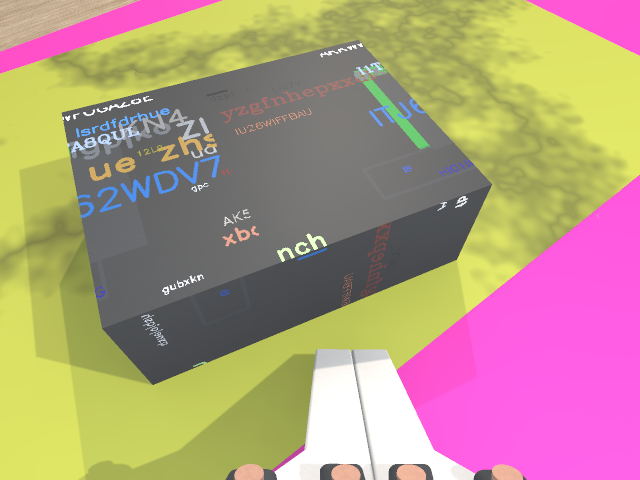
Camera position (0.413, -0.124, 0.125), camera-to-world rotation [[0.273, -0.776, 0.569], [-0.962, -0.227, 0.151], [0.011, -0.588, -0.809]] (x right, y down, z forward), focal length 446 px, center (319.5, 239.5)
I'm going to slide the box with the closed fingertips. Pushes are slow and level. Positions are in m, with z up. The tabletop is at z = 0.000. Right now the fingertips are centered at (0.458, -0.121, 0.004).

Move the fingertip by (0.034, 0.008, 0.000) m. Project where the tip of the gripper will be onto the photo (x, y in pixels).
(350, 260)

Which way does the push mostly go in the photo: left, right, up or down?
up

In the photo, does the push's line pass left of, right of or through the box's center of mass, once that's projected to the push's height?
Right of it

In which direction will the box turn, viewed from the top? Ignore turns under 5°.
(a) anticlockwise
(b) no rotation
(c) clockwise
a

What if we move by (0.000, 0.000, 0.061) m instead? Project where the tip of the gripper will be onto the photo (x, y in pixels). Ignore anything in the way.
(375, 233)
